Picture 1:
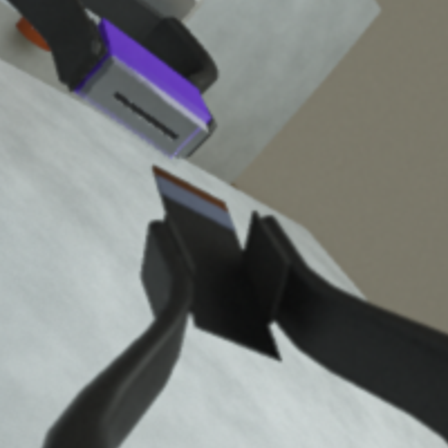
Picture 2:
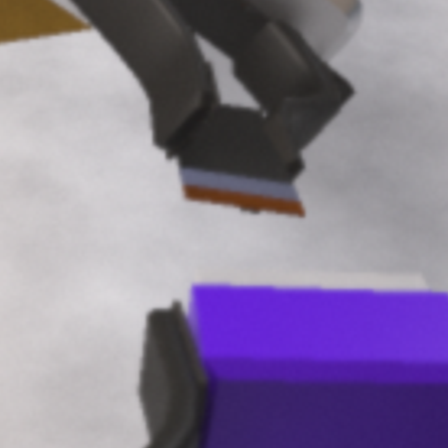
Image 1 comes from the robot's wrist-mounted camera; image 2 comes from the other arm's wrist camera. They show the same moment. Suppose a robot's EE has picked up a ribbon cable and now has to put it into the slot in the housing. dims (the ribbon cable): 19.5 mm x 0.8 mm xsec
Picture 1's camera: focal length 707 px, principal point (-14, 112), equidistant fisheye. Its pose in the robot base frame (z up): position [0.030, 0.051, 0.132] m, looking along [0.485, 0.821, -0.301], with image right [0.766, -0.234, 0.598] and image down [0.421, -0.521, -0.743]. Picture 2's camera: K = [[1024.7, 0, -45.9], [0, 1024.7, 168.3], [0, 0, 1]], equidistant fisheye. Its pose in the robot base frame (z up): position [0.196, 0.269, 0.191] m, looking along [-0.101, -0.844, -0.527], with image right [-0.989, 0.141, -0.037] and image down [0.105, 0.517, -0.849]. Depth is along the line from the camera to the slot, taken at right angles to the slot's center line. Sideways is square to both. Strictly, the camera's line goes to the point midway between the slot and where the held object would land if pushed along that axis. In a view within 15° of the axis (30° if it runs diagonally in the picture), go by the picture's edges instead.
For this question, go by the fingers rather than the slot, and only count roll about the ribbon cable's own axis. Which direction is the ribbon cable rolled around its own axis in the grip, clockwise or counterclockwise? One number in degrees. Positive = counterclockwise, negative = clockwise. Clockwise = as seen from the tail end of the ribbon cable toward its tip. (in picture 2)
-28.2
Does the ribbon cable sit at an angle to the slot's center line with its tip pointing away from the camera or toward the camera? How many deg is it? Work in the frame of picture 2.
0.0 degrees
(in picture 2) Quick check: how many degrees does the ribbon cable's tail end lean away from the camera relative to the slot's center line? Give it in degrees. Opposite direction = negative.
0.0
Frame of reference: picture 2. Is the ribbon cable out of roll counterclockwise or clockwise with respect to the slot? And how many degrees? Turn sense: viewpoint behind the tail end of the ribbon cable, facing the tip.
6.3 degrees counterclockwise
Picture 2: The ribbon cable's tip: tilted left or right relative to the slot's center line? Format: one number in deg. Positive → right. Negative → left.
0.0
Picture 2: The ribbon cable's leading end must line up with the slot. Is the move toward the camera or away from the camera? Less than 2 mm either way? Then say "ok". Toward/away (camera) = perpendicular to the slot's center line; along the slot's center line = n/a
away
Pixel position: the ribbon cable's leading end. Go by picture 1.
(189, 184)
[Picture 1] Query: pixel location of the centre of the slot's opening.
(146, 117)
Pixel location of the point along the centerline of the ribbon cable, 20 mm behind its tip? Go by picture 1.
(210, 247)
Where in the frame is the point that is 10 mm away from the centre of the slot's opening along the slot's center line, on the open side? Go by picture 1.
(153, 139)
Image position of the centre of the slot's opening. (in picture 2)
(304, 310)
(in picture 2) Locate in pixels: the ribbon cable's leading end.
(245, 206)
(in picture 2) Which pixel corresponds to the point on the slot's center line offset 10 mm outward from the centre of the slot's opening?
(291, 273)
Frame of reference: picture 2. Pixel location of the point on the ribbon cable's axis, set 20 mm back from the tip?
(229, 153)
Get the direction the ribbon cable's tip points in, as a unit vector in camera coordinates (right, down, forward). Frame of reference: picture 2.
[-0.11, 0.42, -0.90]
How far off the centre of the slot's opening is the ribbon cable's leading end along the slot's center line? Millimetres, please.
26.1 mm
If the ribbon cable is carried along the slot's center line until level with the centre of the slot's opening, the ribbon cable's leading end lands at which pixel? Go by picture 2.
(272, 295)
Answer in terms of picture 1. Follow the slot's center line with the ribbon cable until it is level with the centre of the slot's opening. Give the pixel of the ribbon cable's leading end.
(167, 121)
